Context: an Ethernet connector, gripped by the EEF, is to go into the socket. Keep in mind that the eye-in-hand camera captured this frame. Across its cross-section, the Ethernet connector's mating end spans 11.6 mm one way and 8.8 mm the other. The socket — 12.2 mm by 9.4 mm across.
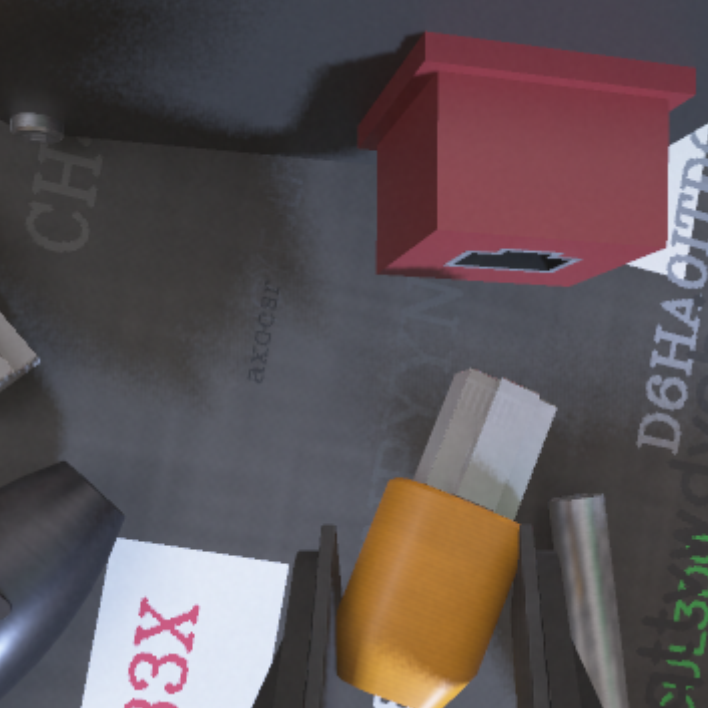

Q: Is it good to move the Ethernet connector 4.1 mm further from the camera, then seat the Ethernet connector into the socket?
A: No. That move goes the wrong way. Swing the Ethernet connector's rear end 20.5° to the right and 8.1° further from the camera, pivoting on its tip. Move the Ethernet connector 4.1 mm nearer to the camera. Then push it straight in.
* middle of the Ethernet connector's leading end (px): [506, 388]
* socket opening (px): [511, 262]
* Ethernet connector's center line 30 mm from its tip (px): [415, 621]
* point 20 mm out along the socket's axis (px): [509, 433]
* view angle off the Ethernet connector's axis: 78.4°
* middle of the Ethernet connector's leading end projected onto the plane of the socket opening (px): [507, 268]
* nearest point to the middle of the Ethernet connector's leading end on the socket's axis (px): [510, 386]
